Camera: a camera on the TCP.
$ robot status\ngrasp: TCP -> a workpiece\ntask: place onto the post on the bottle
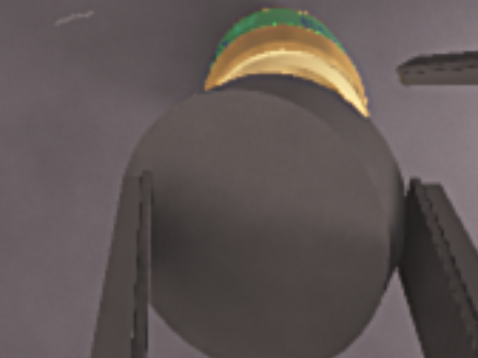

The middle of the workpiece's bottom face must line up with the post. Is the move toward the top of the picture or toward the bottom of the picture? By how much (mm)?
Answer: 0 mm
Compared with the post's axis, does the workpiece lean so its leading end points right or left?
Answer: Right
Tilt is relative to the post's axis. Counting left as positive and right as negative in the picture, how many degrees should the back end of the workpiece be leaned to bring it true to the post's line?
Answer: -18.4°
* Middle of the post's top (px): (287, 133)
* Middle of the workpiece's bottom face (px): (278, 197)
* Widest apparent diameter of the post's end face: 161 px
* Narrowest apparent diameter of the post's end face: 155 px
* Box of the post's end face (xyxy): [207, 54, 367, 211]
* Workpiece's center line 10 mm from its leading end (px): (259, 215)
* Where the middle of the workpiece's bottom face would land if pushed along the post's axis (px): (273, 131)
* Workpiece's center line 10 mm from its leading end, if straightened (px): (279, 217)
